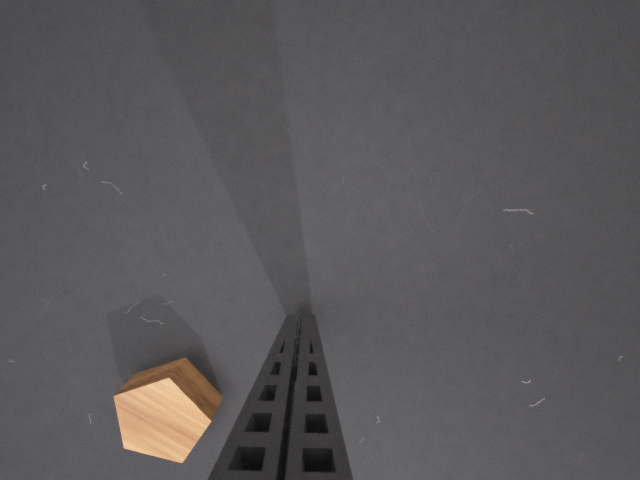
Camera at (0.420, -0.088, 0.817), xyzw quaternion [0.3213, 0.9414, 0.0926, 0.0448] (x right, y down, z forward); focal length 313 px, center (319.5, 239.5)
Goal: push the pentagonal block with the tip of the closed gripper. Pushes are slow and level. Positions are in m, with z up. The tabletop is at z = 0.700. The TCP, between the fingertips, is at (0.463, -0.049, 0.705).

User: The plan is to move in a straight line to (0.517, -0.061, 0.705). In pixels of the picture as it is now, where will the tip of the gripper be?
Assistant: (179, 377)

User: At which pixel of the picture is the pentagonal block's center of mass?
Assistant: (168, 409)

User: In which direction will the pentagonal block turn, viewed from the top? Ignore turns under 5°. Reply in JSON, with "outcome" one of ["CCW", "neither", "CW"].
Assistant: {"outcome": "CCW"}

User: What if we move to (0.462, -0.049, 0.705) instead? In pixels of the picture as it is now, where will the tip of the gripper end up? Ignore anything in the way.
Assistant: (302, 322)

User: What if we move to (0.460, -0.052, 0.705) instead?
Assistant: (301, 315)
